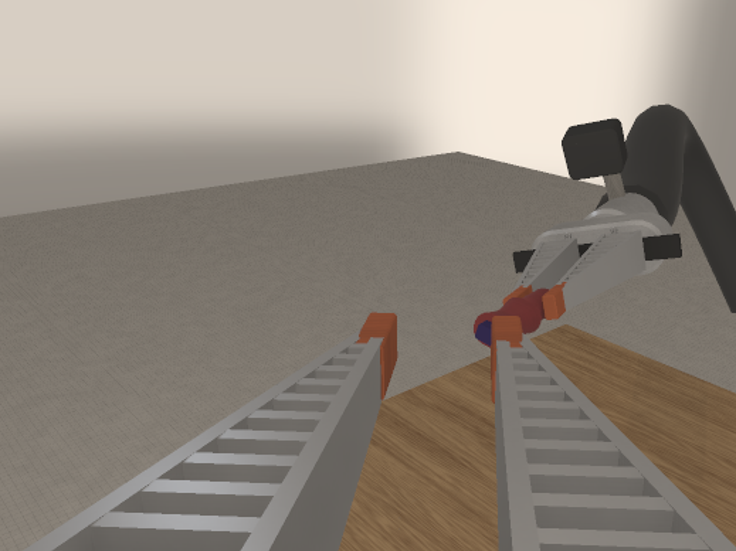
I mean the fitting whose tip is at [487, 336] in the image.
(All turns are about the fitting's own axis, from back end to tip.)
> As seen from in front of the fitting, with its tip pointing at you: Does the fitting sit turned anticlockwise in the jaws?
No
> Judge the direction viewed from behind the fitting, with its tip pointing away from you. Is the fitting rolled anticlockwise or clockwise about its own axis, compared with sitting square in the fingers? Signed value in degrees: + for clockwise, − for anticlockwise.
-30
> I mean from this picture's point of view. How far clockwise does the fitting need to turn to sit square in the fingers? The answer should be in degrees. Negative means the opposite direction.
-30
